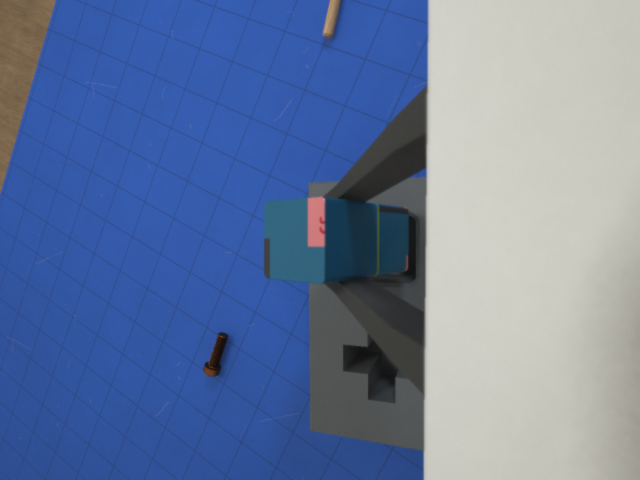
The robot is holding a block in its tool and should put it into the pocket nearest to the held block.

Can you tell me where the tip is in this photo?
[380, 238]
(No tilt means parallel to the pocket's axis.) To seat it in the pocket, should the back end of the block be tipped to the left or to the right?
right
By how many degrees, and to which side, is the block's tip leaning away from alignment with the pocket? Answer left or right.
19 degrees, right
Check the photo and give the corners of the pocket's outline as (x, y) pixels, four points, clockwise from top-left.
[348, 216], [415, 215], [415, 284], [348, 281]
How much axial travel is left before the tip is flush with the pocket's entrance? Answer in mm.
Hard to tell when looking along the axis: roughly 0 to 12 mm. A look from the side would help.
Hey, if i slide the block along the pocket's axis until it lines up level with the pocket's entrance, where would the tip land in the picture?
[382, 238]
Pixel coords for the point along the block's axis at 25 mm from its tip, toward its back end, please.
[352, 239]
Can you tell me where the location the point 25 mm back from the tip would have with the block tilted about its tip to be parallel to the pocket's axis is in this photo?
[369, 240]
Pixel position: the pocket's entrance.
[381, 249]
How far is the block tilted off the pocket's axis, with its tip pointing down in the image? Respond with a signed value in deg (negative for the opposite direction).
1
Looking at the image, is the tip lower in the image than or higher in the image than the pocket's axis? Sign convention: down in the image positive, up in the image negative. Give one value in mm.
-5.9
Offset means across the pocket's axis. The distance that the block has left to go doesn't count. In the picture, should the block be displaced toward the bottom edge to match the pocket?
Yes
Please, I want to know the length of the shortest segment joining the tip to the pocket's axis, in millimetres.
5.9
